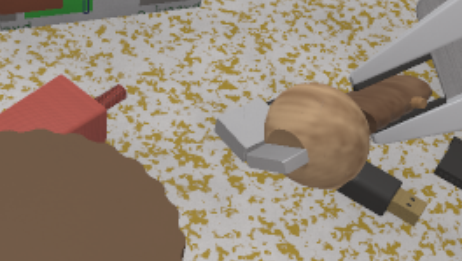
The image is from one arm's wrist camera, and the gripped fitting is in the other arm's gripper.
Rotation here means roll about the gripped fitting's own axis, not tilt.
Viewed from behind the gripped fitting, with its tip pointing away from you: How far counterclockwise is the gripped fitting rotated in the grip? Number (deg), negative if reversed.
18

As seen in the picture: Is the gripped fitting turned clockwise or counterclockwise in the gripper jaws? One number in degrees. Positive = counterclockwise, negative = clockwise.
-18

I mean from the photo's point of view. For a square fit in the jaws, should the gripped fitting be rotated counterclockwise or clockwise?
counterclockwise

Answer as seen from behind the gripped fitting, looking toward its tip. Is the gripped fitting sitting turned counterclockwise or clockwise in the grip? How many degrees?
counterclockwise, 18 degrees
